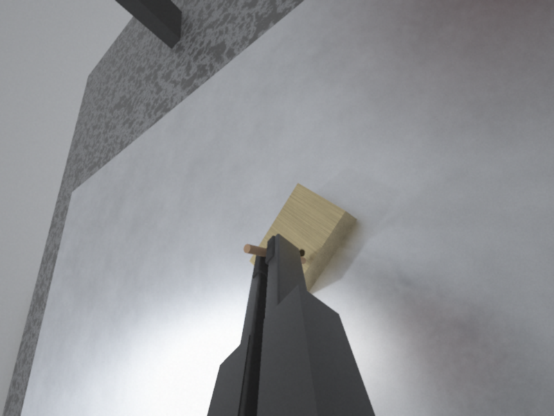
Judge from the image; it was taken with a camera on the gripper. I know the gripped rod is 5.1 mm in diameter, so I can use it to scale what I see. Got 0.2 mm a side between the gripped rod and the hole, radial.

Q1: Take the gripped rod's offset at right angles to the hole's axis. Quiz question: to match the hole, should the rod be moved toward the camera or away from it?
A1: Away from it
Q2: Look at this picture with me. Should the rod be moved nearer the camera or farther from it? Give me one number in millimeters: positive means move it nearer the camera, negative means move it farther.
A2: -5.1 mm
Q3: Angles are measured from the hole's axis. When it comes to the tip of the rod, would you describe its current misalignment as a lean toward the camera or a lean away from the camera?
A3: Toward
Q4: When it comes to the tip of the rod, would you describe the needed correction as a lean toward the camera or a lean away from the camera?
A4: Away
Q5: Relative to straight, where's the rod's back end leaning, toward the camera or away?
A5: It's leaning away from the camera.
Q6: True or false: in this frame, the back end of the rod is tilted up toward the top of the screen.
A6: True
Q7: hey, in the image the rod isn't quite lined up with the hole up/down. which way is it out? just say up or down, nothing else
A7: down
